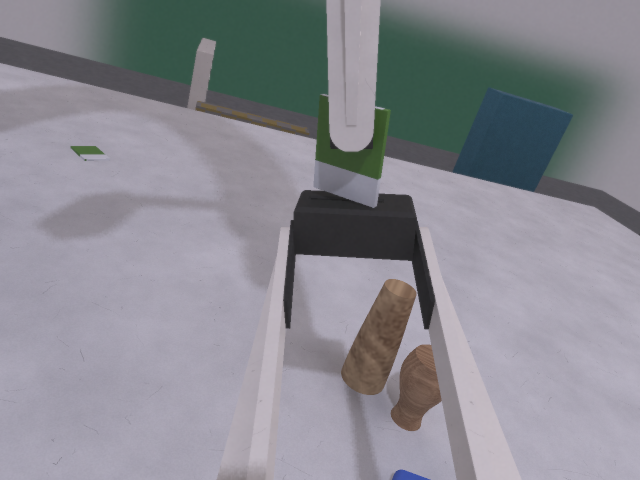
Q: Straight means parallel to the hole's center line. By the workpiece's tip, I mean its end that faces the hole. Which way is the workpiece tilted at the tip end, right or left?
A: Left
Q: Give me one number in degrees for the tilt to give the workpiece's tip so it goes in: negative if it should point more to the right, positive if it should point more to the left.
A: -3°
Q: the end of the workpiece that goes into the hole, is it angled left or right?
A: left
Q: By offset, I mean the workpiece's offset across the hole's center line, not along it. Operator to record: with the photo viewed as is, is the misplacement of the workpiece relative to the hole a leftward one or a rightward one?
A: Leftward
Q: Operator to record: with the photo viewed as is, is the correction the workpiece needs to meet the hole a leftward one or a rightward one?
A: Rightward
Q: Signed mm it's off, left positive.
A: 0.7 mm
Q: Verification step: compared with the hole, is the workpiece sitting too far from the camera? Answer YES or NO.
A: NO
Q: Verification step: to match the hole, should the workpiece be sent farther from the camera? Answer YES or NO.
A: YES
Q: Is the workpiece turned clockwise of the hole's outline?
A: Yes.
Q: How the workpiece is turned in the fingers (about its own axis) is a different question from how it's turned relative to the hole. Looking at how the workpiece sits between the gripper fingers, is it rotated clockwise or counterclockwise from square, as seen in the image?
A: Clockwise
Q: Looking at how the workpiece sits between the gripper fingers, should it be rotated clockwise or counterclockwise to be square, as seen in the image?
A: Counterclockwise
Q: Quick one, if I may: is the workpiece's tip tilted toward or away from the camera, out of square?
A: Away
